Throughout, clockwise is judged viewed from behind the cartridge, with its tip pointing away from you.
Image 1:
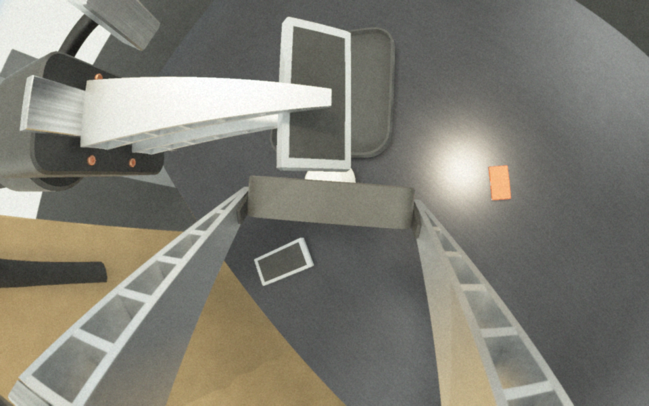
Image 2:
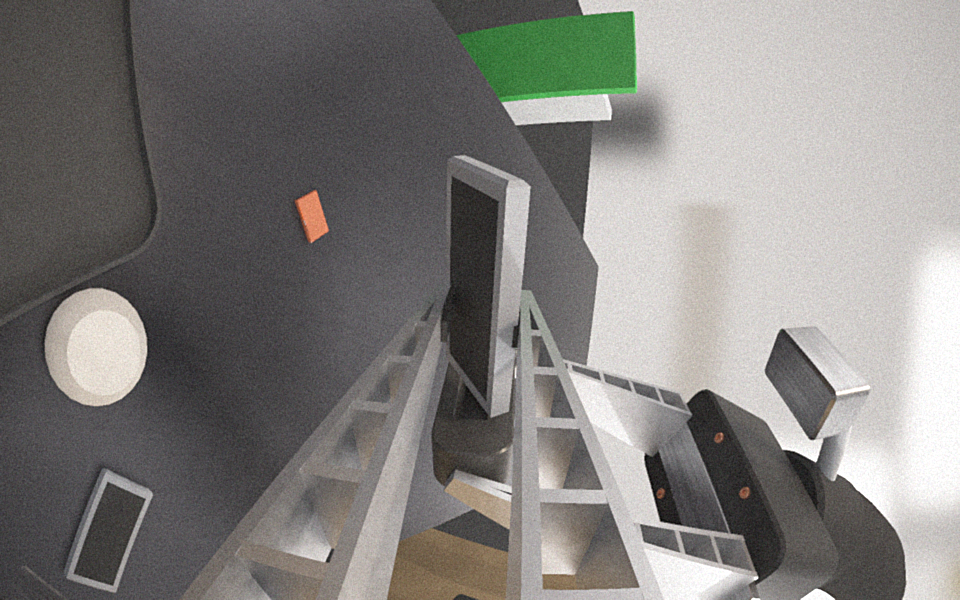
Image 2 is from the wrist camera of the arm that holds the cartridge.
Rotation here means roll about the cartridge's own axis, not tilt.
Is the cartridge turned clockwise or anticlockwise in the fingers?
anticlockwise
